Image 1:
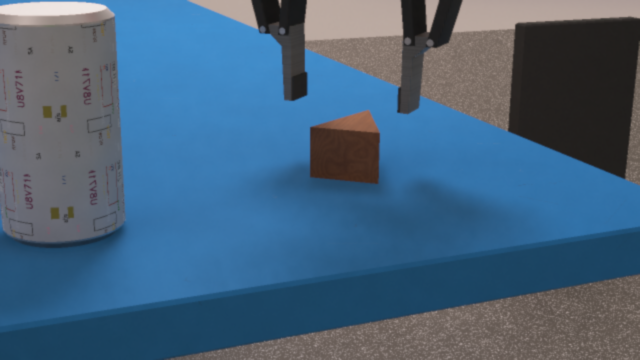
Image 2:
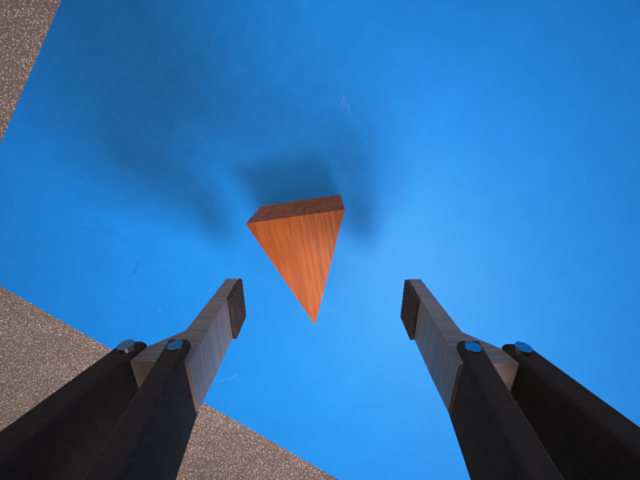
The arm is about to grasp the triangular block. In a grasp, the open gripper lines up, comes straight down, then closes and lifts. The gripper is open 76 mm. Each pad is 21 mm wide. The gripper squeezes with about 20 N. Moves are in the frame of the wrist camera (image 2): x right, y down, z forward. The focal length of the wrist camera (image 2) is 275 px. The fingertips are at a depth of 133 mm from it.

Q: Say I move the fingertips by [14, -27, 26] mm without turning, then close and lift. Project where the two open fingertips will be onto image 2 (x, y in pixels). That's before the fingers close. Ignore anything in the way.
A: [281, 241] and [413, 241]

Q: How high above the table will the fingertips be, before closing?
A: 8 mm

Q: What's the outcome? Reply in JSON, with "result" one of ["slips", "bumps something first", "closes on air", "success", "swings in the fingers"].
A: {"result": "bumps something first"}

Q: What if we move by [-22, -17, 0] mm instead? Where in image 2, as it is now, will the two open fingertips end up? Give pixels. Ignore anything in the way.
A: [198, 263] and [355, 264]

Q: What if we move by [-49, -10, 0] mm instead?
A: [142, 276] and [299, 276]

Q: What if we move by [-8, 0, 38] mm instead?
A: [248, 284] and [370, 285]

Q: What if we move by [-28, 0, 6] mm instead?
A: [193, 295] and [343, 295]

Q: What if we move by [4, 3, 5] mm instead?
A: [256, 301] and [408, 302]

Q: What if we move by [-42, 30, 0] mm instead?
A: [156, 360] and [313, 361]
